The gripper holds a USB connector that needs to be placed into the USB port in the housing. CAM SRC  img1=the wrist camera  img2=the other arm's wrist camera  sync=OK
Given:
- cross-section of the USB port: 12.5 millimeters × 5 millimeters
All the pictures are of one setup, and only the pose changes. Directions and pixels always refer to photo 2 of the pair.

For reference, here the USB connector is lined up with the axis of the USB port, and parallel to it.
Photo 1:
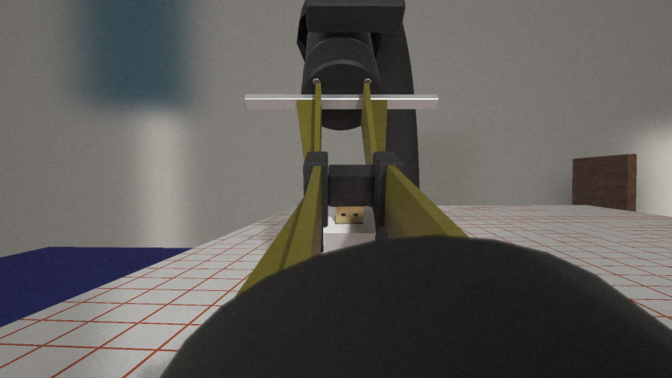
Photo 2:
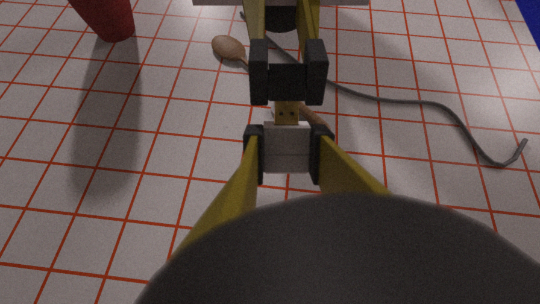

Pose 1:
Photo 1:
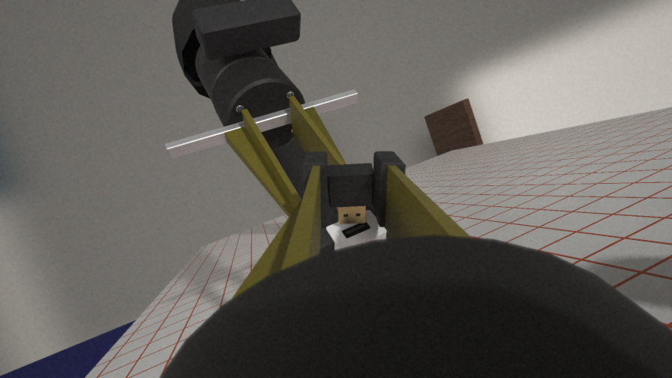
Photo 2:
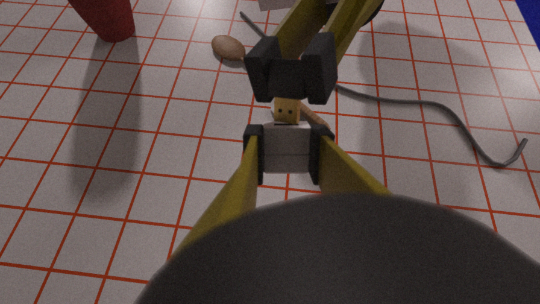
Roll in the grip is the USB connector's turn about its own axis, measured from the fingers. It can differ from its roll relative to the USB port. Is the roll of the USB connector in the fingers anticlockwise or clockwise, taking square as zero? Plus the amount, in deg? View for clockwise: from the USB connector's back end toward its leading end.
0 degrees

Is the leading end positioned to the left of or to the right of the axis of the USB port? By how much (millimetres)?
0 mm

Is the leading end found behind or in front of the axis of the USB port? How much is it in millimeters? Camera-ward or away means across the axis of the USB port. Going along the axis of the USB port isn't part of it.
4 mm in front

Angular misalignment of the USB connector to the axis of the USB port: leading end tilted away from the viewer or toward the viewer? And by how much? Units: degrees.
2 degrees away

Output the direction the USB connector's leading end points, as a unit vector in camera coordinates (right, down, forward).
[-0.03, 0.94, 0.34]

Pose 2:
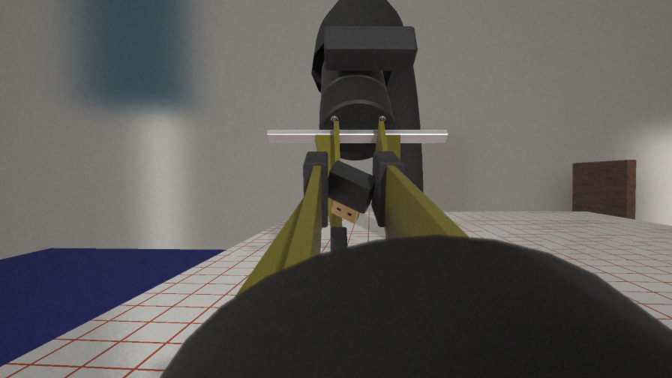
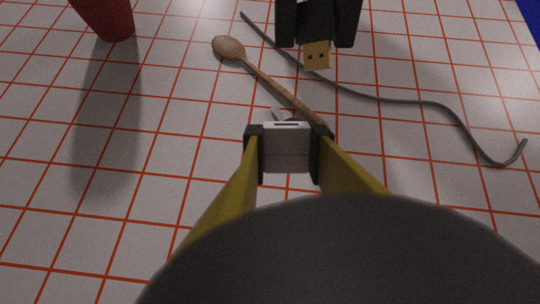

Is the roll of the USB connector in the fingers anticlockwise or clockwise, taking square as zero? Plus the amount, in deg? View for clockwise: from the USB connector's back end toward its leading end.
28 degrees clockwise

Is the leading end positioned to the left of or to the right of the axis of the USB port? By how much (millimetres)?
14 mm right

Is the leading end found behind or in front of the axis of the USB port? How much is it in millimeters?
4 mm in front

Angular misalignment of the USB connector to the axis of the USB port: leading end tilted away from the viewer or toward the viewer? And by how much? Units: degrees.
8 degrees toward

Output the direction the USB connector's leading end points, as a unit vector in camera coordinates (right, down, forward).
[0.08, 0.98, 0.17]

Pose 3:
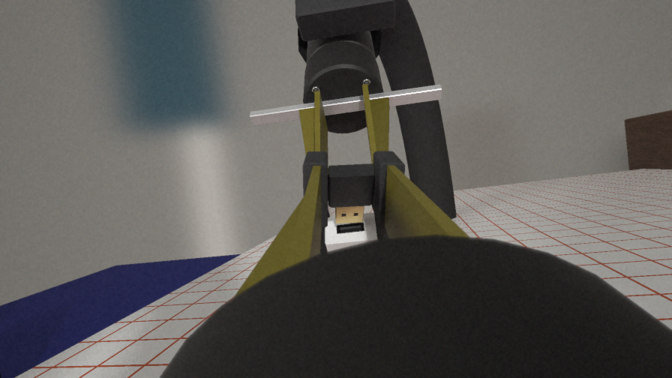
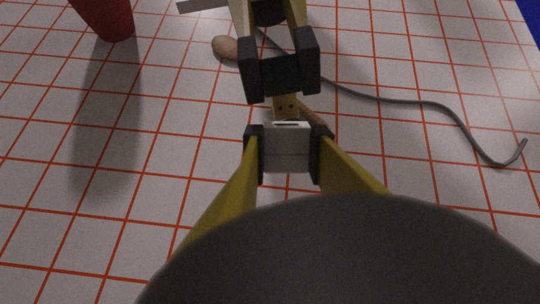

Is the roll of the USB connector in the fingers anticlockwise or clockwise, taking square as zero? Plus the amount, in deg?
4 degrees anticlockwise

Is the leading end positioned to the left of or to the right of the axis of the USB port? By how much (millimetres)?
0 mm

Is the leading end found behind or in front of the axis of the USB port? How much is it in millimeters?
2 mm in front

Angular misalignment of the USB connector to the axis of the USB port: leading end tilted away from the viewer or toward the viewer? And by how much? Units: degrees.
1 degree away

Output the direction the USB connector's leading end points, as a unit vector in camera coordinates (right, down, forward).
[0.16, 0.93, 0.32]

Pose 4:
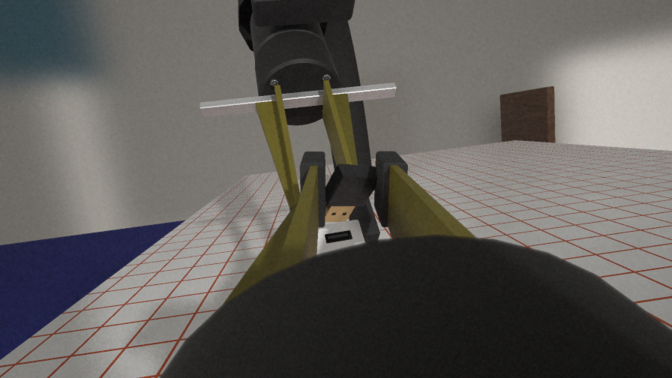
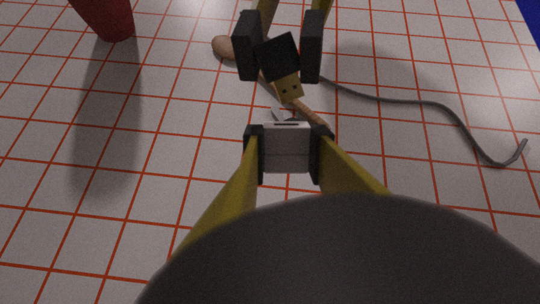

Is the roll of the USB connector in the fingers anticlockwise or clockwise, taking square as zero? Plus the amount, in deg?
19 degrees anticlockwise

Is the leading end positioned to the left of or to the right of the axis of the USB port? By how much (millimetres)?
3 mm right

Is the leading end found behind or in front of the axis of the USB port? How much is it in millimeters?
2 mm in front

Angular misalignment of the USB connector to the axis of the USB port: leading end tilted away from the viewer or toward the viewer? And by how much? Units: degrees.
6 degrees away

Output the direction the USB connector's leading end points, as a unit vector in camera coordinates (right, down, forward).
[0.36, 0.86, 0.36]

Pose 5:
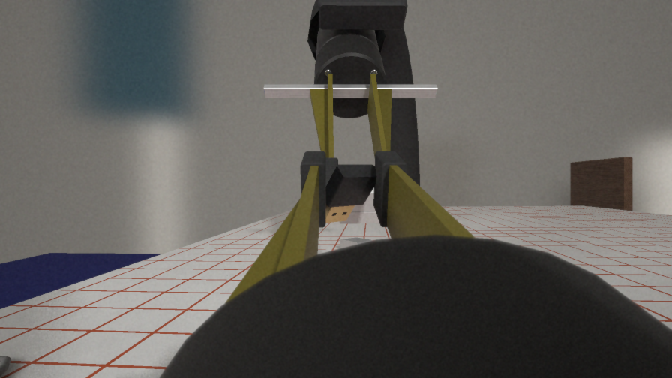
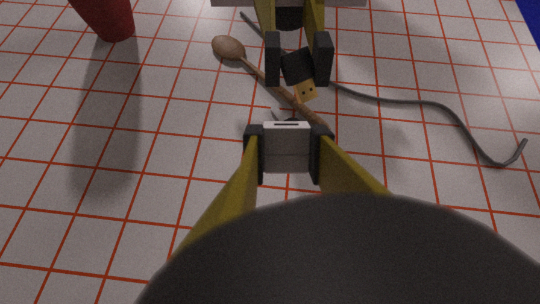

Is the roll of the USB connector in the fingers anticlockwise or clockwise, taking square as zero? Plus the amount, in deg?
23 degrees anticlockwise

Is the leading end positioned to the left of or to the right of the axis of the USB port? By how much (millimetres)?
12 mm right

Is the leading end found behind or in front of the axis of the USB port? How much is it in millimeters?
33 mm behind

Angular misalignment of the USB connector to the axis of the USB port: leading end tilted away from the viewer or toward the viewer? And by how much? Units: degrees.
3 degrees away

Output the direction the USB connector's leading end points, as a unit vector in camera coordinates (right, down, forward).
[0.35, 0.89, 0.30]
